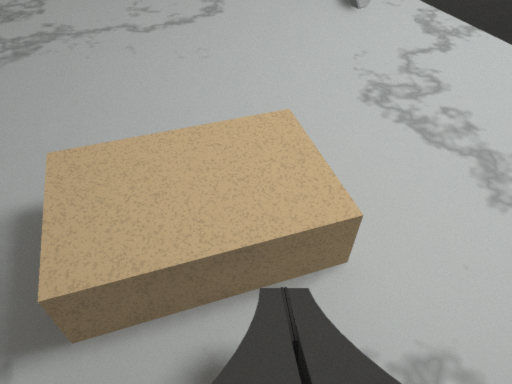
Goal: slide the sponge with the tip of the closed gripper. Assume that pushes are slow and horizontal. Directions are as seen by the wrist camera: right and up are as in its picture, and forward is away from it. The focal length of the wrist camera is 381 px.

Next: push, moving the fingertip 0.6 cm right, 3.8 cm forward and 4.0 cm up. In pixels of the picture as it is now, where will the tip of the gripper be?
[291, 176]

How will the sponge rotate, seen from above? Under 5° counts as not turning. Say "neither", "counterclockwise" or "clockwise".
counterclockwise

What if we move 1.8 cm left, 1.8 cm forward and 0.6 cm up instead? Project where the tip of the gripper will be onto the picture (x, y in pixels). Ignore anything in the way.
[228, 267]

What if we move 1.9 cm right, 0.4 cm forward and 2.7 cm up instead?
[341, 212]

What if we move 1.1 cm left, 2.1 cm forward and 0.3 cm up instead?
[248, 274]

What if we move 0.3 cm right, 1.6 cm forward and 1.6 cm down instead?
[288, 331]

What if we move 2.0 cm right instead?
[349, 299]

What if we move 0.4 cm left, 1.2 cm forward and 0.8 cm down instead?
[268, 312]

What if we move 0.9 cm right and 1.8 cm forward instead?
[304, 285]
